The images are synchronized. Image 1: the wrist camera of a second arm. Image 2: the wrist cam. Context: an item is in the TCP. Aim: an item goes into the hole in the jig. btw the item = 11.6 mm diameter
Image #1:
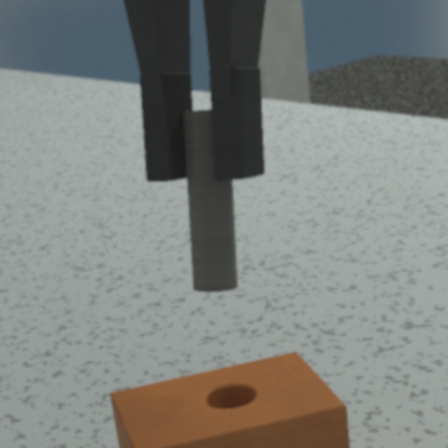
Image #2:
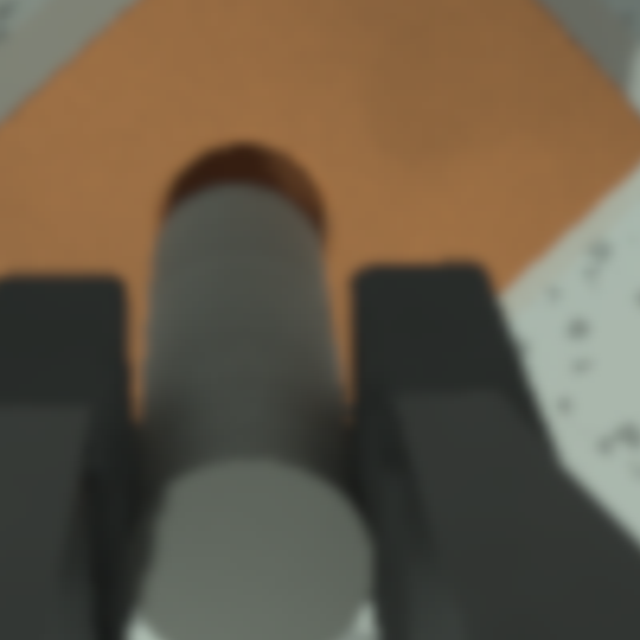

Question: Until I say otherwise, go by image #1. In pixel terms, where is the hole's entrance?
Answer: [230, 395]
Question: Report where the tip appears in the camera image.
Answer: [215, 288]
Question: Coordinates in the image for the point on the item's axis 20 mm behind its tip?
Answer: [211, 210]
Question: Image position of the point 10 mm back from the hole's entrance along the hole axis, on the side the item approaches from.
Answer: [225, 362]
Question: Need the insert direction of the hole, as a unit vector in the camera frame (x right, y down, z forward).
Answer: [0.13, 0.92, 0.37]
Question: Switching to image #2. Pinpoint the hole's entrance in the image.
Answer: [244, 225]
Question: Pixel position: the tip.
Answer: [237, 268]
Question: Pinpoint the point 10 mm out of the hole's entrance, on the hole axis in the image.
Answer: [242, 239]
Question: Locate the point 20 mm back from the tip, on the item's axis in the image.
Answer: [241, 378]
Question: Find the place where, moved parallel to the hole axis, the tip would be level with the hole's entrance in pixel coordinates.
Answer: [244, 219]
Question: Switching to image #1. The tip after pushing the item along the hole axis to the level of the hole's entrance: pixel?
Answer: [229, 396]
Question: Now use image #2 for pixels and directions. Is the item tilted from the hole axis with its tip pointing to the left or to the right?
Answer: Left
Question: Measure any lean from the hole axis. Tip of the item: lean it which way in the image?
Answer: Right
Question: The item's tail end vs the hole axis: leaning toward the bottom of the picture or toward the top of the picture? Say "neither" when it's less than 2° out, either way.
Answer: Down
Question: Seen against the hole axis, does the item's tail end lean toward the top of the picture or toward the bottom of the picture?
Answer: Down
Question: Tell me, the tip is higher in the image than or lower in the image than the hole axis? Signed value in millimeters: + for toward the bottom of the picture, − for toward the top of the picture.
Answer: -0.5
